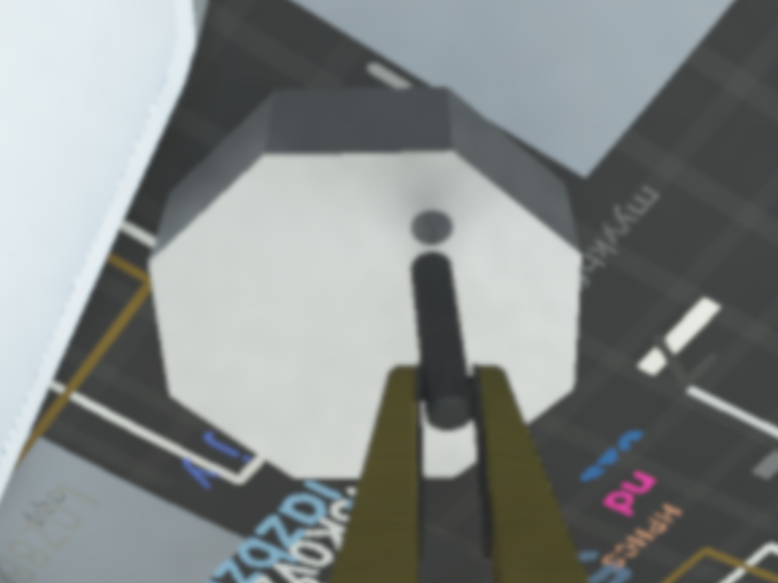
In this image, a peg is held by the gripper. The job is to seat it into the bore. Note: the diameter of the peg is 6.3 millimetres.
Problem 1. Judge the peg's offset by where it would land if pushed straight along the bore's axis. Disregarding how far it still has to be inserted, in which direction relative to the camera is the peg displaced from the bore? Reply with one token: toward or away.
away

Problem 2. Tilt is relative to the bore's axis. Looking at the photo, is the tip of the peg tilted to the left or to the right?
To the left.

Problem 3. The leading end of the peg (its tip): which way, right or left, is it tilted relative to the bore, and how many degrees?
Left, 2.8°

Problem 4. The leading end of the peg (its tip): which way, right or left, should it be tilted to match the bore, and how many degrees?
Right, 2.8°
